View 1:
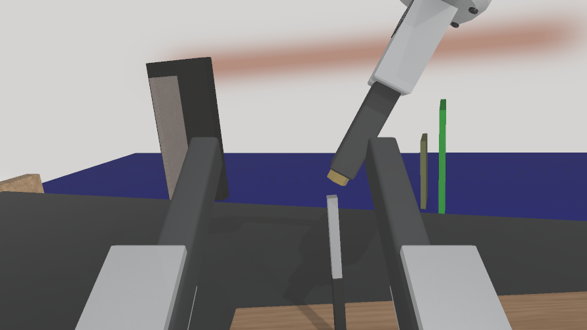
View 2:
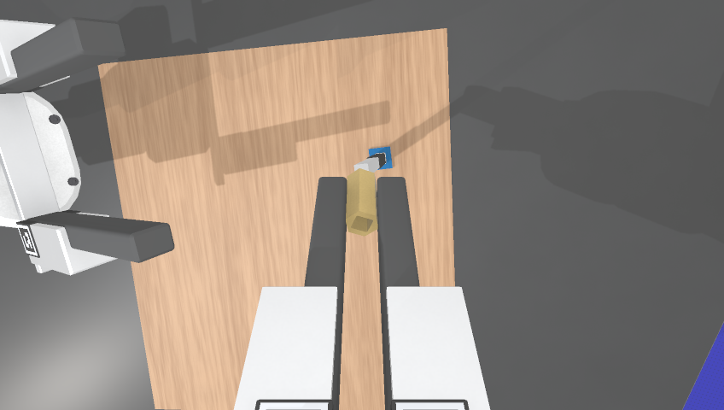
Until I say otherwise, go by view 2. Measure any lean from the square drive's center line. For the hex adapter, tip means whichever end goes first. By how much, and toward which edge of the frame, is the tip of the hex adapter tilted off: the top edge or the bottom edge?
31° toward the top edge

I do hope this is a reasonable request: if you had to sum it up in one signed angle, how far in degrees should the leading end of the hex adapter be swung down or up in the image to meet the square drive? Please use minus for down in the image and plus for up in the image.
-31°

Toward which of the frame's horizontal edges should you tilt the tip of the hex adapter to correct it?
Toward the bottom edge

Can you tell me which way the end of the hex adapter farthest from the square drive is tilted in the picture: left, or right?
Right

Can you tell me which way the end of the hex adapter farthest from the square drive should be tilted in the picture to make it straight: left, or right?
Left

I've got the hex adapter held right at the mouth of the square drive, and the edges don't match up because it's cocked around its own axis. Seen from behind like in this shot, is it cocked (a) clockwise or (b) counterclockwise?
a

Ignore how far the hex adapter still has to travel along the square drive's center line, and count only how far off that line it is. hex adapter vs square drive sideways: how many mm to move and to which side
1.3 mm, left

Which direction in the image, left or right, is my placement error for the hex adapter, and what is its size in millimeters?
Right, 1.3 mm

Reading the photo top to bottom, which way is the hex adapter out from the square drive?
Toward the bottom
